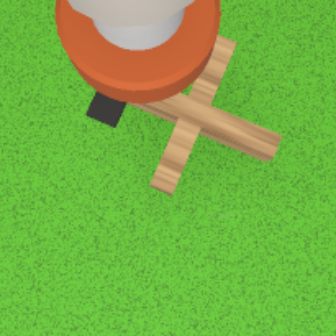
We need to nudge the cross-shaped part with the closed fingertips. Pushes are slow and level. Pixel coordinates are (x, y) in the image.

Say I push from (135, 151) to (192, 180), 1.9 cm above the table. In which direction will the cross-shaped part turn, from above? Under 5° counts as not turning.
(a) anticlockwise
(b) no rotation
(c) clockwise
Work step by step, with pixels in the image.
In the image, it goes mostly right.
The center of mass is at (193, 115).
The push's line passes below the center of mass.
Pushing right, below the center of mass, turns it counterclockwise.
Answer: a
